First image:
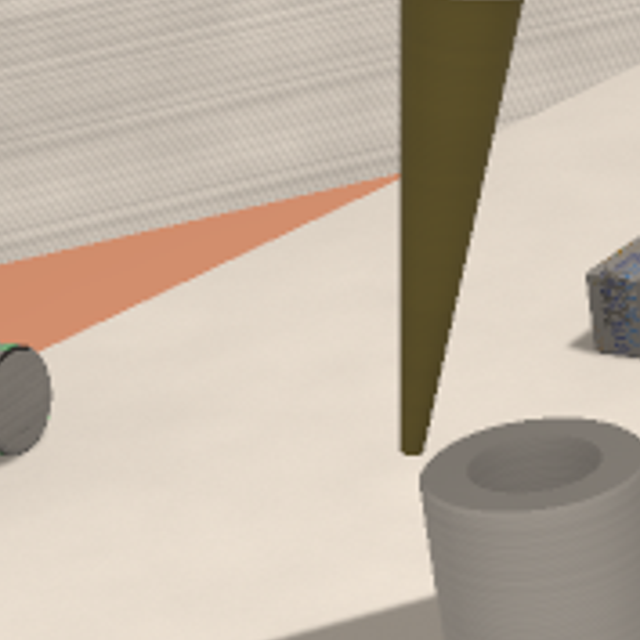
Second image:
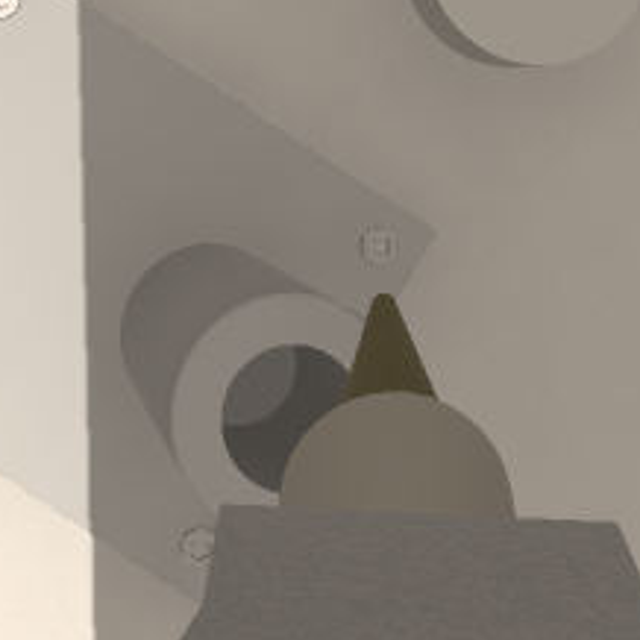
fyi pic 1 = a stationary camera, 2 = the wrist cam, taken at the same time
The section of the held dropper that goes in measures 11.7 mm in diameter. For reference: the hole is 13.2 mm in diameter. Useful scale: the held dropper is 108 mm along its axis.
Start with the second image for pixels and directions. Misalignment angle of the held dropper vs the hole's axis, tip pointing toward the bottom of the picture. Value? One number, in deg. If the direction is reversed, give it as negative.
-12

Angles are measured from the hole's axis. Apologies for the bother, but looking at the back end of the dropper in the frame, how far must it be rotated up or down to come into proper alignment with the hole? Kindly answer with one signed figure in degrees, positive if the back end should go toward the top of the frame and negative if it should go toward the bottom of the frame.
+12°

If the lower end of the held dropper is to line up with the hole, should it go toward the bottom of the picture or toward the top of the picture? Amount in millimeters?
Down, 10.0 mm

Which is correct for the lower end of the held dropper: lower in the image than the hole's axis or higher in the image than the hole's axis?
Higher

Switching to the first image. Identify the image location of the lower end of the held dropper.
(411, 450)

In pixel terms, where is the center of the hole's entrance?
(534, 463)

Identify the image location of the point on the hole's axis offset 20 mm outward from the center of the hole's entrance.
(508, 271)

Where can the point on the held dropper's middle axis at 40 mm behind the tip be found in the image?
(453, 72)

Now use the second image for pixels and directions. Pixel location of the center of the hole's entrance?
(292, 419)

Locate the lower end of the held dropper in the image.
(383, 305)

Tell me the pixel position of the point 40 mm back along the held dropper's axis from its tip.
(392, 454)

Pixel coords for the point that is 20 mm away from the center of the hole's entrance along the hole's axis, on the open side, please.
(322, 448)

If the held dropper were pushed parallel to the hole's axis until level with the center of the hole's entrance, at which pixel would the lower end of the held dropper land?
(382, 305)

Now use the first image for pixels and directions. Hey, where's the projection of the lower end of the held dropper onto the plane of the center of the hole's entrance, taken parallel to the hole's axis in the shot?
(412, 454)

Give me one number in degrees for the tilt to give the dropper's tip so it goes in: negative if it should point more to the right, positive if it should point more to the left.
-13°
